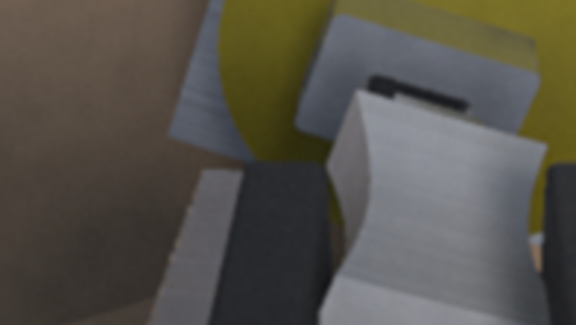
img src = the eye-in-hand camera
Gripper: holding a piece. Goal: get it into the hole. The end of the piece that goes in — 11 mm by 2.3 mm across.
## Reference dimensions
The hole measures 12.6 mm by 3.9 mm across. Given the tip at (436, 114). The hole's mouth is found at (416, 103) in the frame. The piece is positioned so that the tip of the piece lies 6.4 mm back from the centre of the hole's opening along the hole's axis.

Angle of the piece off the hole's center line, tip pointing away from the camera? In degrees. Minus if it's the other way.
0
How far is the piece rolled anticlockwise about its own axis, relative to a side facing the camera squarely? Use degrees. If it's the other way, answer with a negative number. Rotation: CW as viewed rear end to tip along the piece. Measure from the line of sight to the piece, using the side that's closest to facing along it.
-20
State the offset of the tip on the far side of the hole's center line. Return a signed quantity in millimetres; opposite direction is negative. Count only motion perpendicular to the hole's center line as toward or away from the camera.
-2.5
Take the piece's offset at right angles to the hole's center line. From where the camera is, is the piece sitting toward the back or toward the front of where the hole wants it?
front
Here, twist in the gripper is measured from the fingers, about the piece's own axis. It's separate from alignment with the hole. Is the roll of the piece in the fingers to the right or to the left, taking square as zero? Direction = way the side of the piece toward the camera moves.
Right
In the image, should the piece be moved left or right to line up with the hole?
Left
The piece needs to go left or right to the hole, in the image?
Left
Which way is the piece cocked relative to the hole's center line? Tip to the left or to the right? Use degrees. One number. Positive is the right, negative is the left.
0
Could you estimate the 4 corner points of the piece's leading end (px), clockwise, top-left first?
(396, 93), (482, 118), (475, 133), (390, 108)
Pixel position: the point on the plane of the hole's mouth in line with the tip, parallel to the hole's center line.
(436, 85)
